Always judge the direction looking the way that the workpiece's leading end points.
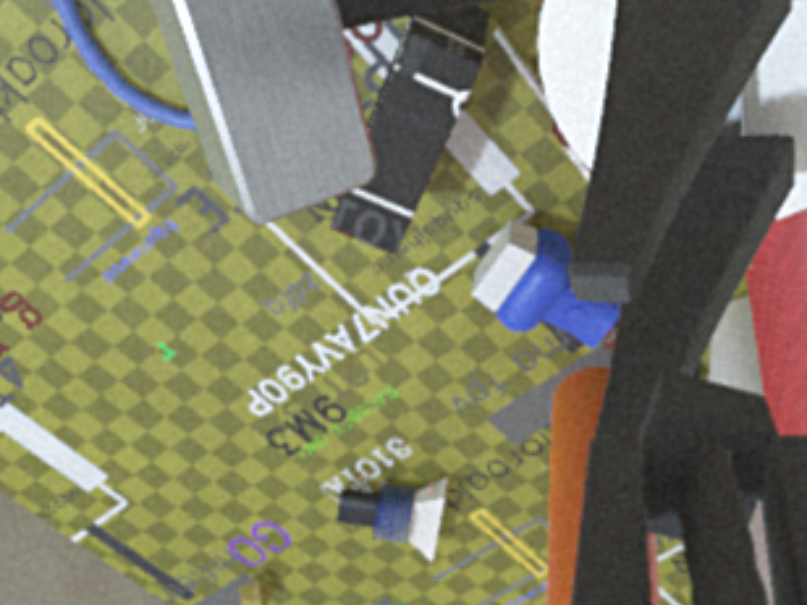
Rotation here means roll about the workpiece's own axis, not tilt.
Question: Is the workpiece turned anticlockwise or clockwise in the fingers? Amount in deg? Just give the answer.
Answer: Clockwise, 16.1°
